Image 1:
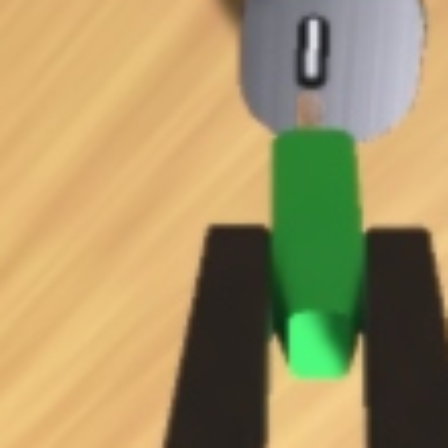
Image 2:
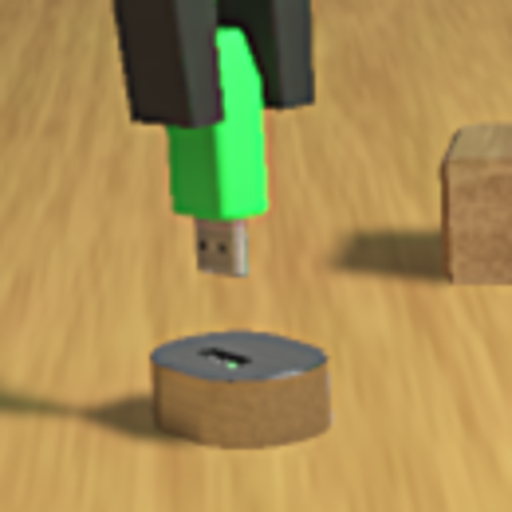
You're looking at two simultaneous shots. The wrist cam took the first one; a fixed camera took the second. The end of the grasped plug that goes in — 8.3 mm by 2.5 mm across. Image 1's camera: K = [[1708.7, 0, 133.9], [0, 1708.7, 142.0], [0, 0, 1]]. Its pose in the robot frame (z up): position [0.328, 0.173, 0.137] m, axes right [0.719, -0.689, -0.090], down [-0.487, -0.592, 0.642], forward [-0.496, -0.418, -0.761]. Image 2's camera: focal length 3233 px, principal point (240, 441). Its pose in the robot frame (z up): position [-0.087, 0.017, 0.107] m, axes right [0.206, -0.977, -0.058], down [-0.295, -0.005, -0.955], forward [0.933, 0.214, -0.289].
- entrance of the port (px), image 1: (312, 53)
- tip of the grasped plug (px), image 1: (310, 127)
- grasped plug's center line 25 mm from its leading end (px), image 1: (319, 319)
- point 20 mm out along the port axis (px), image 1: (310, 195)
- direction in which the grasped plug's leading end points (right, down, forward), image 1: [0.06, -0.60, 0.79]
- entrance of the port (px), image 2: (224, 356)
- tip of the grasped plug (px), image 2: (223, 273)
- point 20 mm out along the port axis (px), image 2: (214, 188)
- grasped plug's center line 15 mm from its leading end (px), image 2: (215, 144)
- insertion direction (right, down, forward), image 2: [0.06, 0.96, 0.29]
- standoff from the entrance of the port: 10.1 mm
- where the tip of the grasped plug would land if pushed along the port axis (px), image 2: (228, 357)
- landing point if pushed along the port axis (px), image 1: (312, 59)
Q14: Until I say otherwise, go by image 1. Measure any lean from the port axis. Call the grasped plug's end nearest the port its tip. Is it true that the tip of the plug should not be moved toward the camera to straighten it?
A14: No
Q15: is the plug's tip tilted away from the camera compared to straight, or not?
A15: yes
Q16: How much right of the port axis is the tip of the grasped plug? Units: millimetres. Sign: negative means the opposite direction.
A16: 0.0
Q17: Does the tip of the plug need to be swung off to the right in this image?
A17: Yes.
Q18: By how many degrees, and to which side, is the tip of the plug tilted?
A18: 2° to the left
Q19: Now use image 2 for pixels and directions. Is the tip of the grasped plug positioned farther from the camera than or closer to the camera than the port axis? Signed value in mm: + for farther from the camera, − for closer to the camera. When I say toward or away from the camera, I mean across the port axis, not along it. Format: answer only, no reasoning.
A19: -0.6
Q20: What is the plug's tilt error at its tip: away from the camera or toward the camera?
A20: The tip is off by 3° toward the camera.
